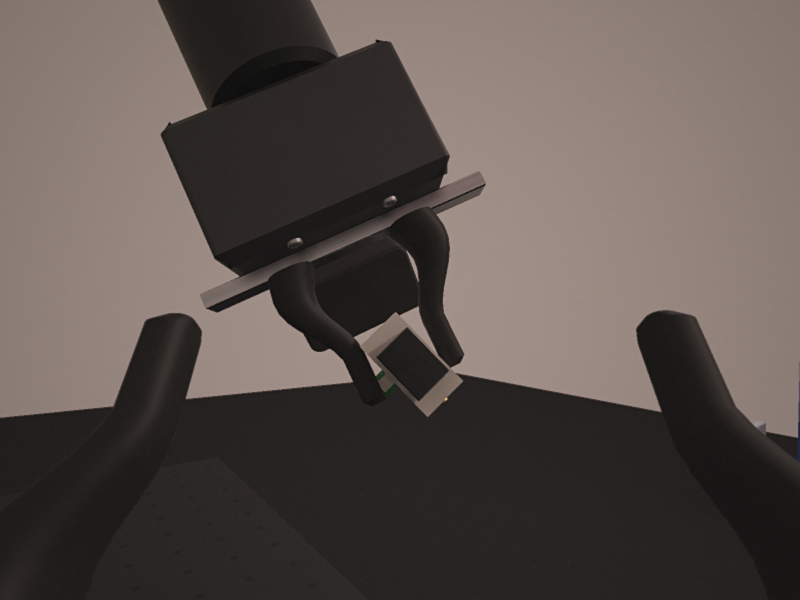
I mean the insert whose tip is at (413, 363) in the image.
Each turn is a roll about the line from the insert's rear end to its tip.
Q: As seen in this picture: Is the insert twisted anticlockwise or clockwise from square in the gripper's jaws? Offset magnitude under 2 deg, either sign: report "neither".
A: Anticlockwise
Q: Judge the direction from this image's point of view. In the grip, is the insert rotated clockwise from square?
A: No
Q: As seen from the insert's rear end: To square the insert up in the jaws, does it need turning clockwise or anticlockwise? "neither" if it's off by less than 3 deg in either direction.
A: Anticlockwise
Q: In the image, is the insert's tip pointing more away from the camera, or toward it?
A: Toward
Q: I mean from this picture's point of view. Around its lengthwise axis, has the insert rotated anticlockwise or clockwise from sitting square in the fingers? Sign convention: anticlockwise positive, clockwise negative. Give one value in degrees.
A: 19
